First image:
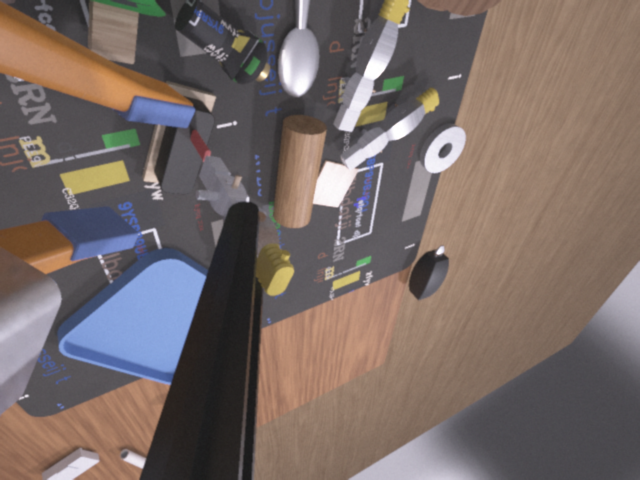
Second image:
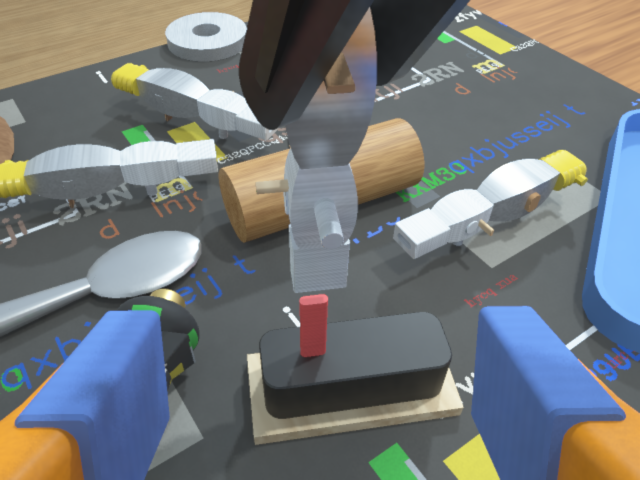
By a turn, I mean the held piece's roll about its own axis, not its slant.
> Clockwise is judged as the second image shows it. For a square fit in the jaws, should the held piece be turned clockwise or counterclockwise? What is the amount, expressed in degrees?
28° counterclockwise
